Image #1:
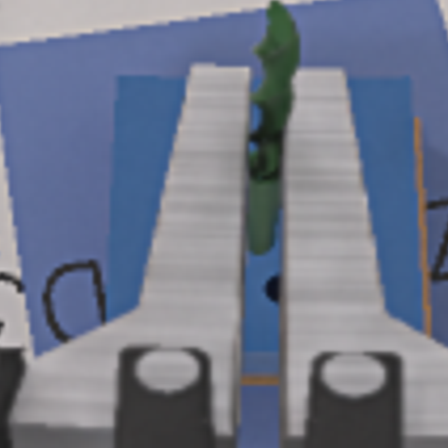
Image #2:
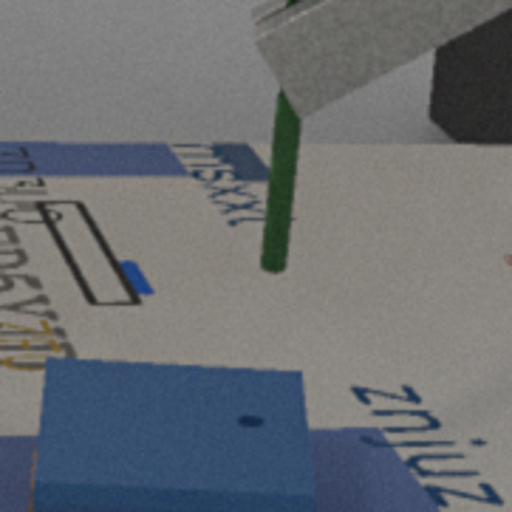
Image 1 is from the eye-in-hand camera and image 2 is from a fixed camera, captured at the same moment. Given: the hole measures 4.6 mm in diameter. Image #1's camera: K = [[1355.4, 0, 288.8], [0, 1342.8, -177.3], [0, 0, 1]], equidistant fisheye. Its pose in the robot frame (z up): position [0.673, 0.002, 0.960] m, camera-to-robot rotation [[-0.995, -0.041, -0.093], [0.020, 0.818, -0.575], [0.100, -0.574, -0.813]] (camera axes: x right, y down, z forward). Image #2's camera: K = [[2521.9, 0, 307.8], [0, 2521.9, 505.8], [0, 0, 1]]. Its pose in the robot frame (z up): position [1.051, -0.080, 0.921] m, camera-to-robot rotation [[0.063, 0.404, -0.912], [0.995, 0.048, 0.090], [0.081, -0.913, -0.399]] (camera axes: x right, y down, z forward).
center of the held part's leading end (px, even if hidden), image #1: (258, 240)
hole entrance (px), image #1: (279, 289)
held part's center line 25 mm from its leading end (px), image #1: (264, 179)
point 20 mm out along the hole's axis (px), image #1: (282, 251)
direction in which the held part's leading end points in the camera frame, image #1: [-0.05, 0.56, 0.83]
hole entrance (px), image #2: (250, 421)
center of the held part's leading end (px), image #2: (272, 269)
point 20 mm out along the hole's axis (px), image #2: (259, 313)
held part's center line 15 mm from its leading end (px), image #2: (281, 182)
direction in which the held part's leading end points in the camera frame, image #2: [-0.10, 0.89, 0.45]
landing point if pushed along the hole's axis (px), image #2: (259, 430)
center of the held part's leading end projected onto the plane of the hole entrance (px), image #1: (257, 297)
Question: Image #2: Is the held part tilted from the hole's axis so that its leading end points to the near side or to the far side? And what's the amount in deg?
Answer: near side, 1 degree
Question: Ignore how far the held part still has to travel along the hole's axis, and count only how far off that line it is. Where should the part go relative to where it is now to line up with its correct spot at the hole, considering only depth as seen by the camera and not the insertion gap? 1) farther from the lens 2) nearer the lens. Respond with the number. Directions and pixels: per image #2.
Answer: 1
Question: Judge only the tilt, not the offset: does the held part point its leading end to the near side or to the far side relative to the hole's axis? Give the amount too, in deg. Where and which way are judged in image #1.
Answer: far side, 1 degree
